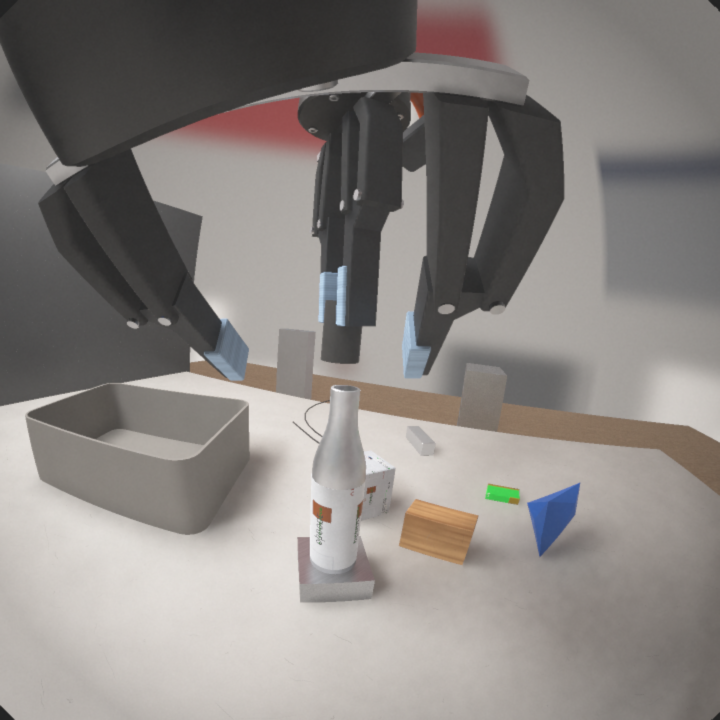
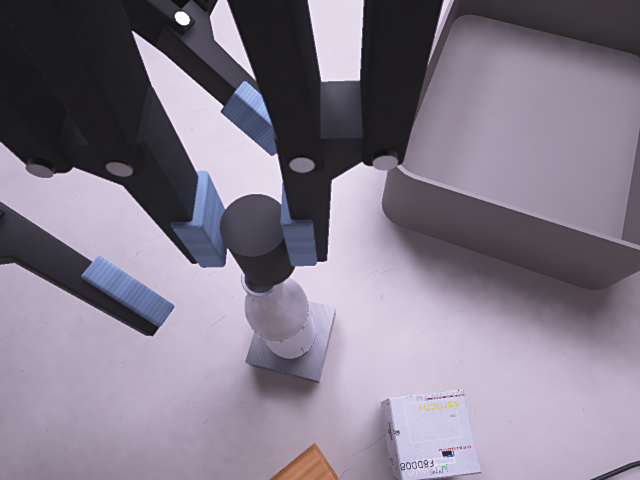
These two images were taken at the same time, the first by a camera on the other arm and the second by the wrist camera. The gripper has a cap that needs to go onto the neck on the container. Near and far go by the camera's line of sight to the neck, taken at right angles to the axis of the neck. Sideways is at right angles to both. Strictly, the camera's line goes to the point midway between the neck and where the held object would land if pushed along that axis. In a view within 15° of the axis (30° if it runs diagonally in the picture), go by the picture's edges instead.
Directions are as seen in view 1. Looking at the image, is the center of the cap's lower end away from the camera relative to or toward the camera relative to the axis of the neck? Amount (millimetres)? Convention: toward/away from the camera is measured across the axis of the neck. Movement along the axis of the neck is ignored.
3.5 mm away

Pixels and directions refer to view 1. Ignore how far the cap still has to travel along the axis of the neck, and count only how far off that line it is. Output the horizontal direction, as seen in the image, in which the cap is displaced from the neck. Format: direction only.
left

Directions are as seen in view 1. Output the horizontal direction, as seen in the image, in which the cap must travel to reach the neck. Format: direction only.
right

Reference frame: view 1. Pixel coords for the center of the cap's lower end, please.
[339, 360]

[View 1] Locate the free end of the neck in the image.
[345, 388]

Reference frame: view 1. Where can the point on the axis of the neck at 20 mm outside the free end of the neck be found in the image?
[349, 347]

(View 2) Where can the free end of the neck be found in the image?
[260, 277]

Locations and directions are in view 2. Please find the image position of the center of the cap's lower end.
[268, 259]

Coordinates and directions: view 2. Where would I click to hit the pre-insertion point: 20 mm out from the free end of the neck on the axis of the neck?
[250, 258]

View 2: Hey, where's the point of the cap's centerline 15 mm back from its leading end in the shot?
[261, 242]

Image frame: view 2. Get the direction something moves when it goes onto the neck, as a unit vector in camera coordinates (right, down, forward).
[0.04, 0.38, 0.92]

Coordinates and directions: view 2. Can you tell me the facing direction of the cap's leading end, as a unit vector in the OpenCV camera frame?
[0.04, 0.38, 0.92]

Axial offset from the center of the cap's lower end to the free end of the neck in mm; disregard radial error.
12.6 mm

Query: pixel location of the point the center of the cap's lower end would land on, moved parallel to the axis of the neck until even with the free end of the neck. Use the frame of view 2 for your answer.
[273, 271]

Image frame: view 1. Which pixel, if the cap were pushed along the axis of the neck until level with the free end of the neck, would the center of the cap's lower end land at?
[337, 385]
